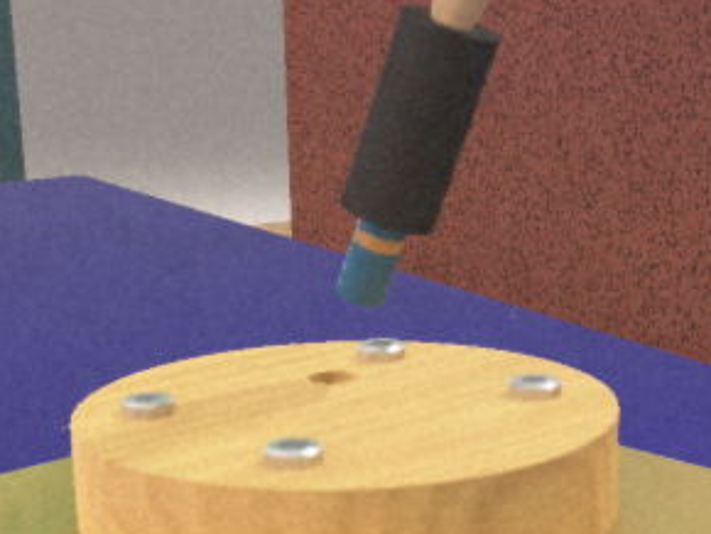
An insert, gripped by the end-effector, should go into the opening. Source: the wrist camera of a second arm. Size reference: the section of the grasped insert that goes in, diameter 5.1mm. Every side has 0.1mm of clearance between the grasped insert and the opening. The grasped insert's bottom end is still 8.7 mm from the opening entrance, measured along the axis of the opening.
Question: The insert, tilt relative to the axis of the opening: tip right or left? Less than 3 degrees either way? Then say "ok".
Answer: left
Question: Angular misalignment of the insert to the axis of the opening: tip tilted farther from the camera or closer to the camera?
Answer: farther
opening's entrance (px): (332, 377)
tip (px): (359, 296)
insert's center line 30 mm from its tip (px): (455, 11)
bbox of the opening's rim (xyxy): [307, 371, 358, 384]
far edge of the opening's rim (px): (332, 371)
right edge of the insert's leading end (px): (382, 303)
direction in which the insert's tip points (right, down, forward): [-0.28, 0.85, 0.45]
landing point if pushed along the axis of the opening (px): (361, 379)
